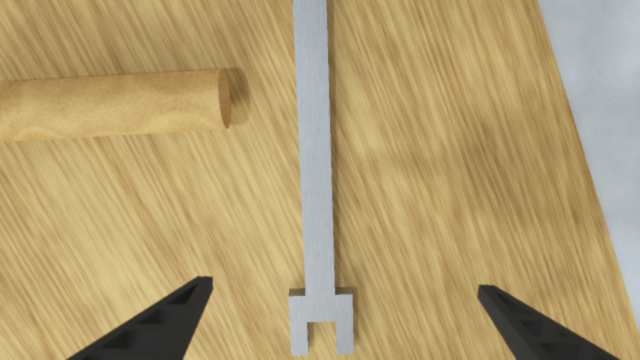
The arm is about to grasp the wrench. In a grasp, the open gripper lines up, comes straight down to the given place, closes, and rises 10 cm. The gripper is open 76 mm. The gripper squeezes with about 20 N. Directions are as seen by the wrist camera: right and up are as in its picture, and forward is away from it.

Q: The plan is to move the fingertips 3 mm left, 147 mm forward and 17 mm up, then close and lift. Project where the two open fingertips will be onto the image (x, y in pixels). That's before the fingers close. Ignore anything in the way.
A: (263, 200) and (391, 204)

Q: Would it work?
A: Yes.

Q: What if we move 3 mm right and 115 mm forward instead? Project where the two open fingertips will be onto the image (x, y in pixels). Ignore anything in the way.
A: (268, 236) and (412, 240)

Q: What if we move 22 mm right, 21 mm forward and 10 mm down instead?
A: (294, 300) and (523, 306)
